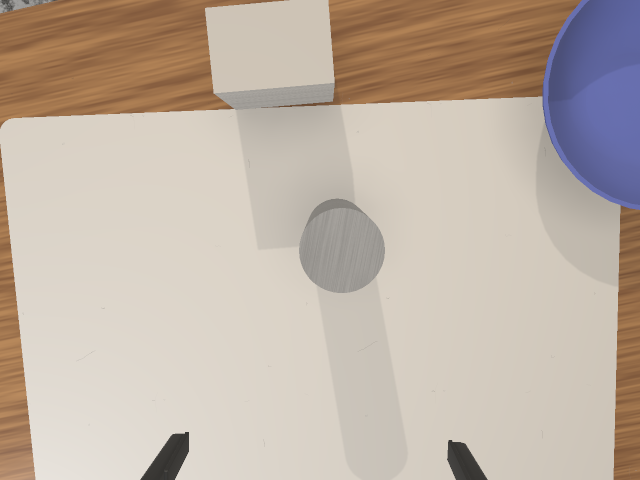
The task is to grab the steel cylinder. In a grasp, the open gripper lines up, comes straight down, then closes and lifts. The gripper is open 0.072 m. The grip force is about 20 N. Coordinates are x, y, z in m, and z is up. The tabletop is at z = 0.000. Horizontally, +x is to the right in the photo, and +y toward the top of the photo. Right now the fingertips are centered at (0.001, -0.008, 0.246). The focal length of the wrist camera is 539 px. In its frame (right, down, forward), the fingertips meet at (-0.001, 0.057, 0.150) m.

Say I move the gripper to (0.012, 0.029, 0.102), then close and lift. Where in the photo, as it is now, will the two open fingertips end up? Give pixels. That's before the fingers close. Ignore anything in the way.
(273, 244) and (408, 248)

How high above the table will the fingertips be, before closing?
0.102 m

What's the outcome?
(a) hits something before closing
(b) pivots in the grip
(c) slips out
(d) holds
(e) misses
d
